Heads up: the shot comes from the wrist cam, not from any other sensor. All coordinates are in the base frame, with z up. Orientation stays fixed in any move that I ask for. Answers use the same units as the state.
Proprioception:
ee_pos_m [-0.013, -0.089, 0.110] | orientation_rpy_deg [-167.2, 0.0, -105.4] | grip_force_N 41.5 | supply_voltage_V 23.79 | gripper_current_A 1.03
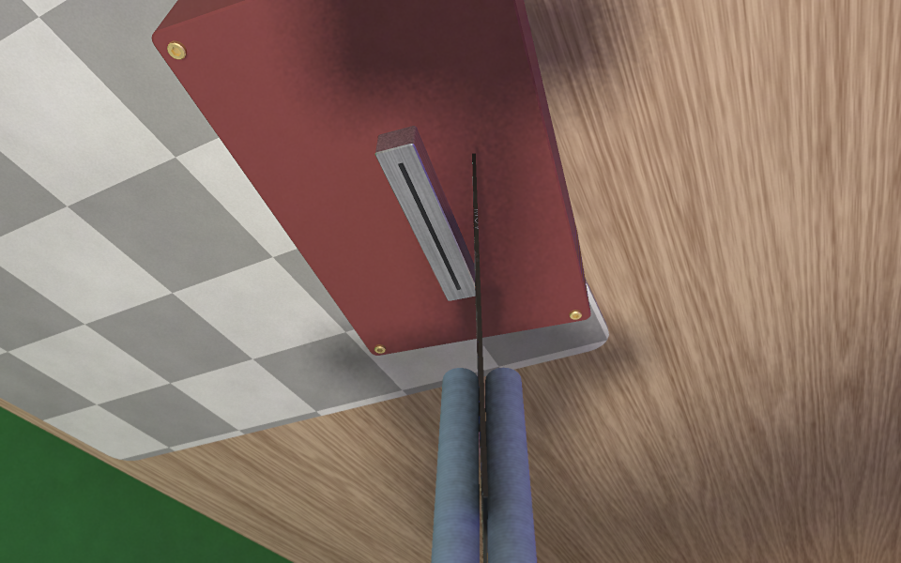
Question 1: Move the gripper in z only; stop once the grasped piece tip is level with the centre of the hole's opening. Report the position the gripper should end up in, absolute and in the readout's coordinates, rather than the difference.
[-0.013, -0.089, 0.103]

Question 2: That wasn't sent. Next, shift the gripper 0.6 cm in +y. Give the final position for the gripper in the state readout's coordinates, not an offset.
[-0.013, -0.083, 0.110]
